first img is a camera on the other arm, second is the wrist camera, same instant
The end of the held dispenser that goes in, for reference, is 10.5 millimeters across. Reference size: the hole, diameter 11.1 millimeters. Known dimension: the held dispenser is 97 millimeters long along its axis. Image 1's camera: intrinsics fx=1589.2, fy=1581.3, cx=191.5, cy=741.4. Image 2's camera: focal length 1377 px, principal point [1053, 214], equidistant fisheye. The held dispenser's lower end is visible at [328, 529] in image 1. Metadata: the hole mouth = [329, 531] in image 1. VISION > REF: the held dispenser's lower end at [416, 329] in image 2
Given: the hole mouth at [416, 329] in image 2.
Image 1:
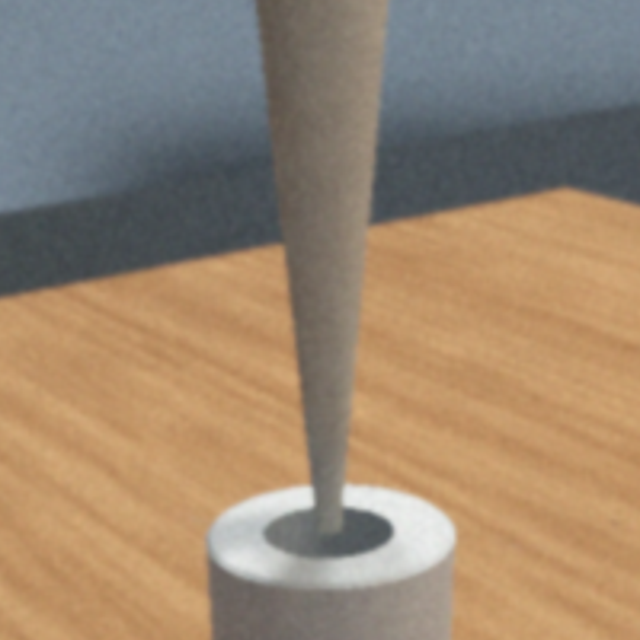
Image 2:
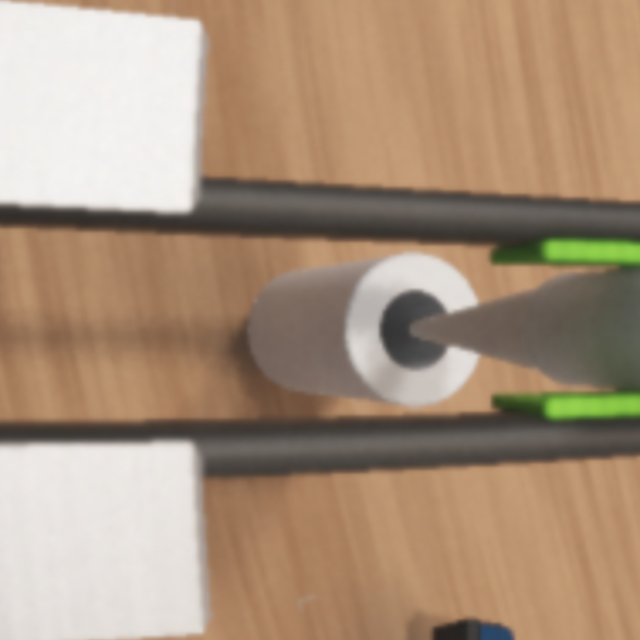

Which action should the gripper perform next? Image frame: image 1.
It's lined up and straight, so push it straight in.

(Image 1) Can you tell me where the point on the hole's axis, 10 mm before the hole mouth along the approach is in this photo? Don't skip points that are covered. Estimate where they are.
[327, 417]

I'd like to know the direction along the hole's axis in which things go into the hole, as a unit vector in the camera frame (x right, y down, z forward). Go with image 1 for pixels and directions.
[0.06, 0.85, 0.52]

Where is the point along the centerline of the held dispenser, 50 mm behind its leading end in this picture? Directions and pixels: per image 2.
[580, 329]

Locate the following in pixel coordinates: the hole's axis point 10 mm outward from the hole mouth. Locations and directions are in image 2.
[442, 329]

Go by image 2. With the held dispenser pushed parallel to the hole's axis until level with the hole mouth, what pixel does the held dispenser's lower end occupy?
[416, 329]

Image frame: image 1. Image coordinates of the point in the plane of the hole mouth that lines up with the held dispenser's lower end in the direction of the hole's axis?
[328, 530]
